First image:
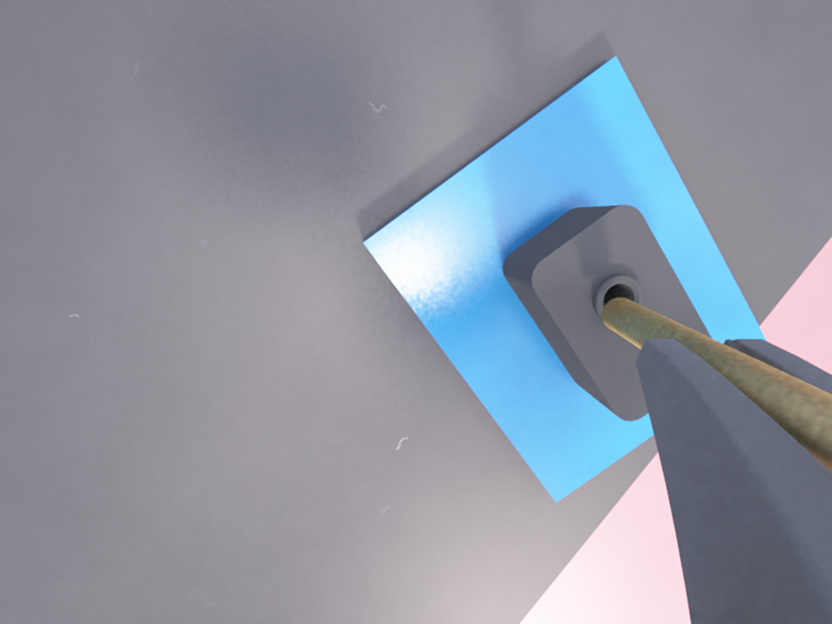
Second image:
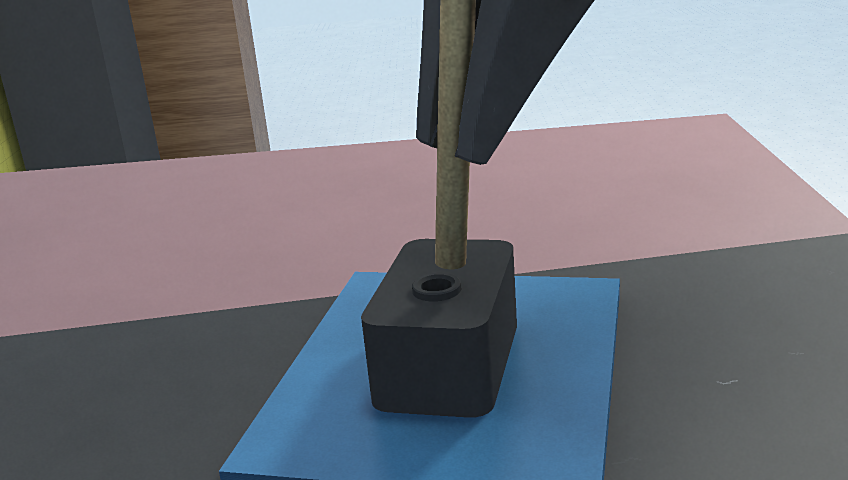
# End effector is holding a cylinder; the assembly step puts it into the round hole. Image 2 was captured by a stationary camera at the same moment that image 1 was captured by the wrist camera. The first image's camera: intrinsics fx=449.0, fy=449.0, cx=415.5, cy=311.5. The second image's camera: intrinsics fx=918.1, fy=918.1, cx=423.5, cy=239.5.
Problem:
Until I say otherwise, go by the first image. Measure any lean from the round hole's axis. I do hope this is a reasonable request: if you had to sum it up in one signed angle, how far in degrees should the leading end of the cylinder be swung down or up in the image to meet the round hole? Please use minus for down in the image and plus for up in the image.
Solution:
-4.1°
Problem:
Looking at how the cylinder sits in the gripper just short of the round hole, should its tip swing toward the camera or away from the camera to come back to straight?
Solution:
Its tip should swing 4.7° toward the camera.
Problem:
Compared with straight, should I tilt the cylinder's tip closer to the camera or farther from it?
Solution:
Closer to the camera.
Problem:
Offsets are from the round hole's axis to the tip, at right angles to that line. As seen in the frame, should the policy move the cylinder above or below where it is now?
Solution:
Above
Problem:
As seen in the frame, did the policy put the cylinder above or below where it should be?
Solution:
Below
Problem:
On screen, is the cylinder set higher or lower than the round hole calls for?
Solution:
lower
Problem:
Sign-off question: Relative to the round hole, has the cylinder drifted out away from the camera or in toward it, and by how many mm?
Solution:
In toward the camera, 3.5 mm
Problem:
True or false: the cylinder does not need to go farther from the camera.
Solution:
False
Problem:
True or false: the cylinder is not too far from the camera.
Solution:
True
